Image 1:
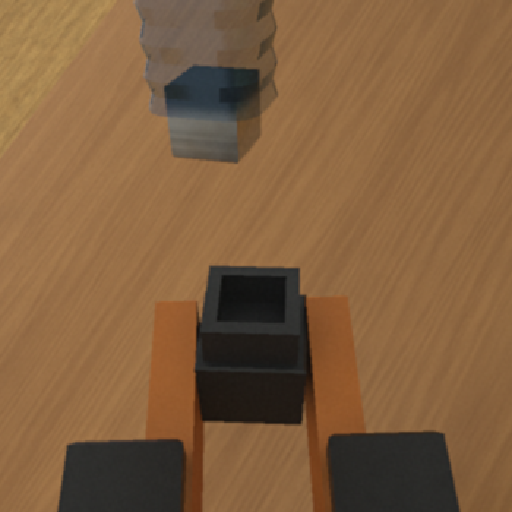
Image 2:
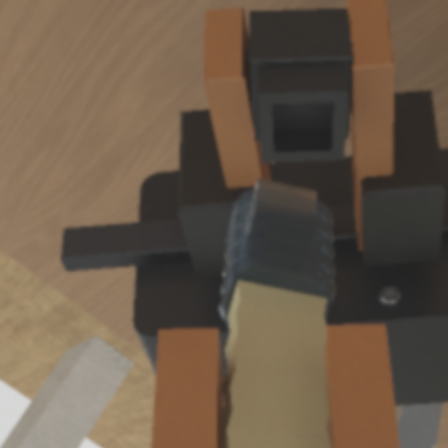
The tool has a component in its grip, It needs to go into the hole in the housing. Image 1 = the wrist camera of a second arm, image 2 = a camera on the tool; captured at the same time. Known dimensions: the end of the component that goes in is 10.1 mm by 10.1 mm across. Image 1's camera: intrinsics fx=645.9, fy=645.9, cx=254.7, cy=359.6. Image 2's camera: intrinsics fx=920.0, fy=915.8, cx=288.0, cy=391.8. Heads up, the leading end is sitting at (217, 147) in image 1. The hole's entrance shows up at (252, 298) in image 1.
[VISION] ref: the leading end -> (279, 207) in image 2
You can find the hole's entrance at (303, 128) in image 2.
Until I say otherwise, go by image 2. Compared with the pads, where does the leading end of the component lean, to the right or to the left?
Right
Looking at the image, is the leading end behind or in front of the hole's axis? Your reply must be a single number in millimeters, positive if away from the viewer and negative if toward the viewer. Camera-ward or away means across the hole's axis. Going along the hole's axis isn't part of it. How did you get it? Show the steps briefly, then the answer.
Image 2: leading end at (279, 207), hole at (303, 128)
Image 1: leading end at (217, 147), hole at (252, 298)
Let g be the gap along the axis, d the offset away from image 2's camera, and s the offset to the right in image 2
s ≈ -4.8 mm
In image 2 it looks 12.8 mm out along the axis: 0.63 g + 0.77 d + 0.02 s = 12.8
In image 1 it looks 21.9 mm out along the axis: 0.72 g - 0.7 d - 0.03 s = 21.9
Solving: g = 25.9 mm, d = -4.4 mm
So: -4.4
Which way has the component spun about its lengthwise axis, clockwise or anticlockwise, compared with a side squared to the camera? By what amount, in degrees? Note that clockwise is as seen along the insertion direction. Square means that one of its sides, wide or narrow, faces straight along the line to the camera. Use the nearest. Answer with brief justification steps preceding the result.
Across its leading end, its midline runs from (252, 201) to (307, 213)
Square to the camera, that would run from (251, 207) to (308, 208)
So it's rolled about 13° clockwise
So: 13 degrees clockwise
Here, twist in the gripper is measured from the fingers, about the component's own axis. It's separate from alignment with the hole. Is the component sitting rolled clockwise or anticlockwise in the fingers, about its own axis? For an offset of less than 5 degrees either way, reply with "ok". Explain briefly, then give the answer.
Across its leading end, its midline runs from (252, 201) to (307, 213)
Square in the fingers, that would run from (251, 207) to (308, 207)
So it's rolled about 15° clockwise
So: Clockwise
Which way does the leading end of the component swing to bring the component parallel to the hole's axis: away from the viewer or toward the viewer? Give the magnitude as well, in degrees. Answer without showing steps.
10 degrees toward
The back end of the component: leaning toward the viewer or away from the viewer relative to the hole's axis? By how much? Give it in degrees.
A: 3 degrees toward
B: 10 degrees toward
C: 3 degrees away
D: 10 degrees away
B
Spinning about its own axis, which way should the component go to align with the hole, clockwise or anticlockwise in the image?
It should go anticlockwise.
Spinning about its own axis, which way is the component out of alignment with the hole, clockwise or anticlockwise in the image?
It's out clockwise.
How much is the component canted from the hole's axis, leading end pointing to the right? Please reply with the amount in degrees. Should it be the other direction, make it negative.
2
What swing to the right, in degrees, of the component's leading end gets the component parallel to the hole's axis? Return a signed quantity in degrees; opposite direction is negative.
-2
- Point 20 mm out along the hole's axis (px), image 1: (250, 200)
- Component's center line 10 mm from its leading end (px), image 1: (212, 75)
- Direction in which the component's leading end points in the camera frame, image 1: [0.04, 0.76, 0.64]
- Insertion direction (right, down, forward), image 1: [0.01, 0.65, 0.76]
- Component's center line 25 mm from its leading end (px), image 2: (277, 303)
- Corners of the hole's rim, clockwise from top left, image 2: (272, 104), (334, 102), (332, 150), (273, 152)
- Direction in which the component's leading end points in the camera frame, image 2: [0.01, -0.72, 0.70]
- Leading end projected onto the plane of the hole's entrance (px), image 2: (276, 109)
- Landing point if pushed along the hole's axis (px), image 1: (225, 279)
